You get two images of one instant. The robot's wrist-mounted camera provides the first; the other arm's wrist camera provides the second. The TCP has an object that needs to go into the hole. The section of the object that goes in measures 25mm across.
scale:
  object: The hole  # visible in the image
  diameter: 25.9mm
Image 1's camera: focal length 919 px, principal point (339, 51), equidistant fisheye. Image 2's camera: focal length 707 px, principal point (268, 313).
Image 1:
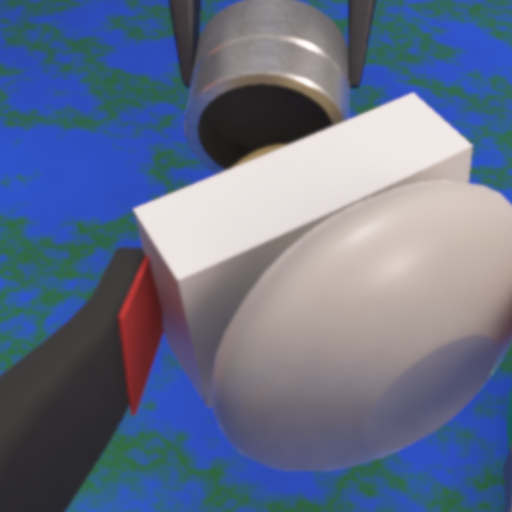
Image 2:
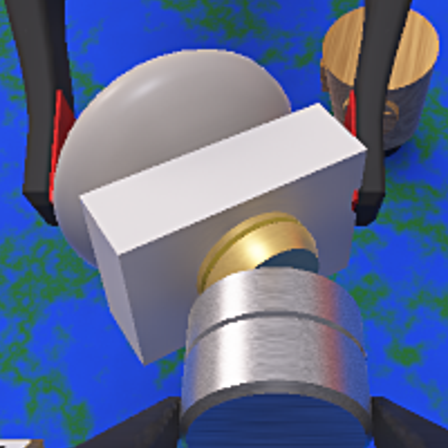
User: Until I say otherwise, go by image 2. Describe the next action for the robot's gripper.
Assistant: Swing the object's rear end 32.0 degrees right and 4.4 degrees farther from the camera, pivoting on its leading end. Move the object 3 mm closer to the camera. Then slide it straight in.
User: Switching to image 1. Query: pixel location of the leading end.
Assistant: (263, 192)
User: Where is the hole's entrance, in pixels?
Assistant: (266, 135)
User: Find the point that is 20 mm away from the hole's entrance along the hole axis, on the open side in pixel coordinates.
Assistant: (259, 216)
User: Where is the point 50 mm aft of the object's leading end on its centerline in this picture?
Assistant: (426, 388)
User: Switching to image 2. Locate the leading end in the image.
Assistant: (274, 290)
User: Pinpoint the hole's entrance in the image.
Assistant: (275, 325)
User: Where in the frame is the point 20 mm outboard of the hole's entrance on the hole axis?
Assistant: (274, 247)
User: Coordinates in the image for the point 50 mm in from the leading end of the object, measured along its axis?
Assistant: (157, 144)
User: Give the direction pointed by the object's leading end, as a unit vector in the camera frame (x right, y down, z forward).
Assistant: [0.53, 0.68, -0.50]
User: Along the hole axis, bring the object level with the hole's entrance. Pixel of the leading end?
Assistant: (274, 336)
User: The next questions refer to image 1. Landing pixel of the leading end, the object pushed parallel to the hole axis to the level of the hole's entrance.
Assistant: (267, 147)
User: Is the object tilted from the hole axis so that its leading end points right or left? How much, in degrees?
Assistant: Left, 31.4 degrees
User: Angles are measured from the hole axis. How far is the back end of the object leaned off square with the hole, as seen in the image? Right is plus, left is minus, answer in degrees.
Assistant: 31.4°
